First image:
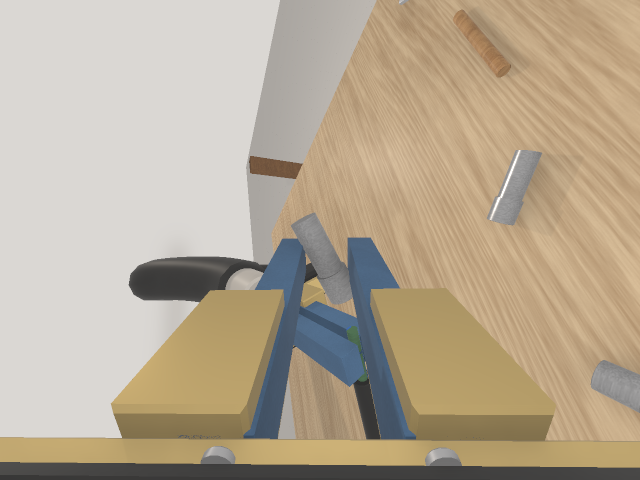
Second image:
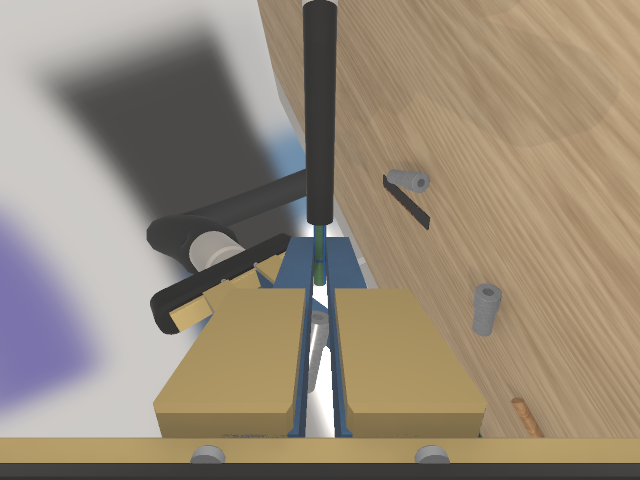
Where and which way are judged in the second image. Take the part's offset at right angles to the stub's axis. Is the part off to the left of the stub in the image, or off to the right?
It's off to the left.
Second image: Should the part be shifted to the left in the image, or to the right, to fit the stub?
It should be shifted to the right.
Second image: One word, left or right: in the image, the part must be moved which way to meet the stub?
right
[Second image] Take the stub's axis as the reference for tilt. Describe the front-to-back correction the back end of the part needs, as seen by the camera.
Leaning away from the camera
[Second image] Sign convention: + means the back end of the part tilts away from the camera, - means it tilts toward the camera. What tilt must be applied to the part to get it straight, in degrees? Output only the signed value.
+10.1
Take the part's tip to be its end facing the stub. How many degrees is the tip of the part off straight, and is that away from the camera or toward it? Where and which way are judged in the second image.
10.1°, away from the camera
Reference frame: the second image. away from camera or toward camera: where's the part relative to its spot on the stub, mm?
away from camera, 1.8 mm
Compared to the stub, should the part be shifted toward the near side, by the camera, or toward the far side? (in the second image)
Toward the near side, 1.8 mm.
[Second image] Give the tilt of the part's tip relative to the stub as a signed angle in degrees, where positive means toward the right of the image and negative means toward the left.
+10.8°
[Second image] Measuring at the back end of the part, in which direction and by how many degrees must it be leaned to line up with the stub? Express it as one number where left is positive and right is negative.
-10.8°
